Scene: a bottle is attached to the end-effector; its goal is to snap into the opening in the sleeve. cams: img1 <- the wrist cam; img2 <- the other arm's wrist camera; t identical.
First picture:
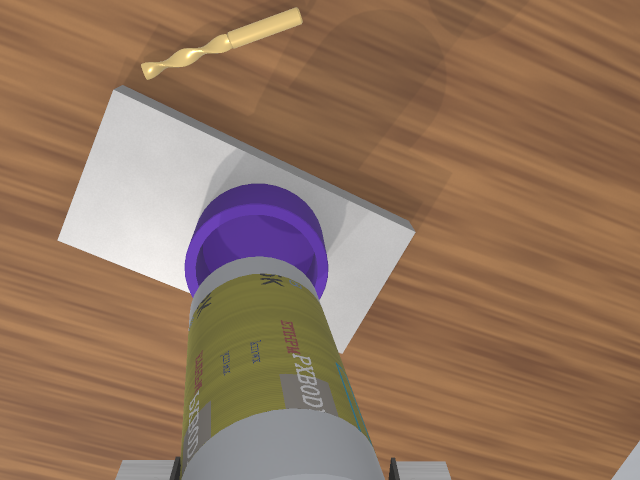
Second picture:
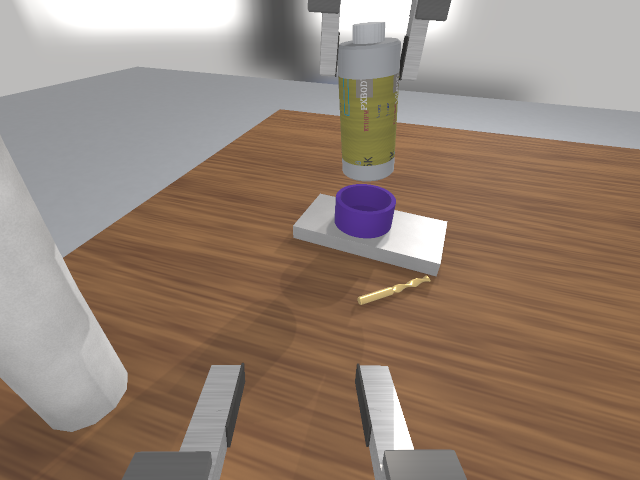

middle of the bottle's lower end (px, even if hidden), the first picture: [255, 312]
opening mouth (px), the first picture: [257, 271]
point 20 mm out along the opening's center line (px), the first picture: [255, 293]
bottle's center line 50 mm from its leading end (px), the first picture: [267, 394]
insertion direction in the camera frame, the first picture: [-0.07, -0.38, 0.92]
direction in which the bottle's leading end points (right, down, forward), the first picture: [-0.18, -0.39, 0.91]
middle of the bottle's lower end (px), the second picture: [367, 170]
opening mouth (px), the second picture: [365, 197]
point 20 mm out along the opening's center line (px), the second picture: [367, 180]
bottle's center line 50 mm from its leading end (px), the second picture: [368, 119]
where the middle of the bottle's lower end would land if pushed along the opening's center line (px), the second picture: [364, 195]
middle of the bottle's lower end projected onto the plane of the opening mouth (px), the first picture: [257, 280]

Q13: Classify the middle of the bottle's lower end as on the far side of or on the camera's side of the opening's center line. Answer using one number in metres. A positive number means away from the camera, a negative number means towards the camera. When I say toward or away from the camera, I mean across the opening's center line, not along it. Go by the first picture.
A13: +0.0042

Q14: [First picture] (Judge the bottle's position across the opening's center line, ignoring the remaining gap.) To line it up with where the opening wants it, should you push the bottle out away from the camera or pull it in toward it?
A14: Pull in

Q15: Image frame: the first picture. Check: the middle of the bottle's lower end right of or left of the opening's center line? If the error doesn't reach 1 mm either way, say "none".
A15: none
